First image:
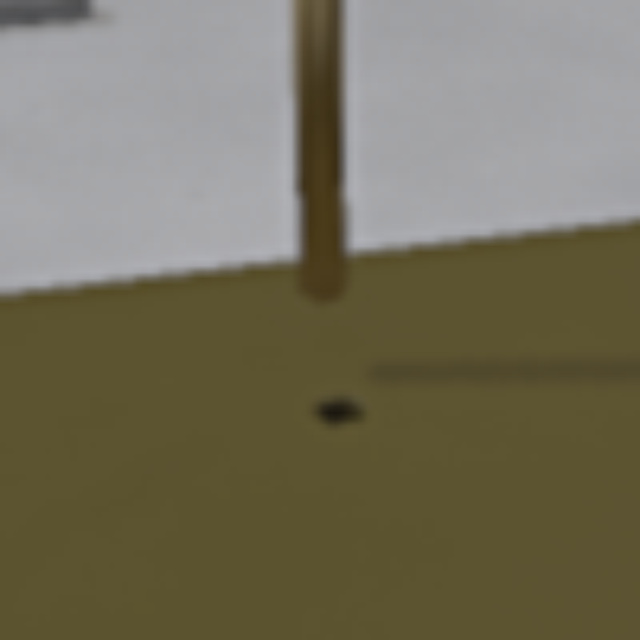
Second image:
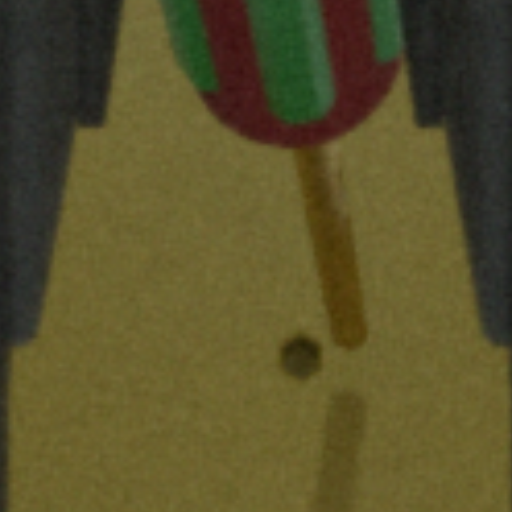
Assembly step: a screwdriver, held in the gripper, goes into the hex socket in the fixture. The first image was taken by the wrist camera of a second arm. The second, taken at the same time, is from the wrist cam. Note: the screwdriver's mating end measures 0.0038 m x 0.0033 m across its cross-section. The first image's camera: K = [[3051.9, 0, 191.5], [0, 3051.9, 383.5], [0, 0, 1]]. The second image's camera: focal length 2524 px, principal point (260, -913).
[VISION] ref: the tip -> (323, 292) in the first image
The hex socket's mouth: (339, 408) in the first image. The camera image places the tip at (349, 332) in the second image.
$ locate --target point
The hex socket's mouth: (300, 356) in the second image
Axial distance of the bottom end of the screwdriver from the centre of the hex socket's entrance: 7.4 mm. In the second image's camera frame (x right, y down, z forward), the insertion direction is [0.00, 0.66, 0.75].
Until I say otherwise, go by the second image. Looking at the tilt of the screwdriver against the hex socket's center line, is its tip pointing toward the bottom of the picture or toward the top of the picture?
Down
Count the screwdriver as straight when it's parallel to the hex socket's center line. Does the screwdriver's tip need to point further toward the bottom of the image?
No
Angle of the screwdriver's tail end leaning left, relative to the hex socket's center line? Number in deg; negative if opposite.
5.1
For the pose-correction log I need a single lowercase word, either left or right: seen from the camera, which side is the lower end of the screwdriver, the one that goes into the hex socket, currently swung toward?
right
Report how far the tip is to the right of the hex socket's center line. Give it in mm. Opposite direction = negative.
4.7
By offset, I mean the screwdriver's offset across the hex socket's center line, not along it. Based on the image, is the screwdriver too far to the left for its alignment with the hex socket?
No
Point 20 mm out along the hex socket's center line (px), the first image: (340, 166)
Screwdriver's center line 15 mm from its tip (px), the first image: (319, 117)
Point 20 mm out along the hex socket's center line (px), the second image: (303, 295)
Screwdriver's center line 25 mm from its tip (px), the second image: (332, 241)
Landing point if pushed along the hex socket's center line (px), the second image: (347, 353)
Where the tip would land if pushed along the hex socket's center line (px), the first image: (323, 377)
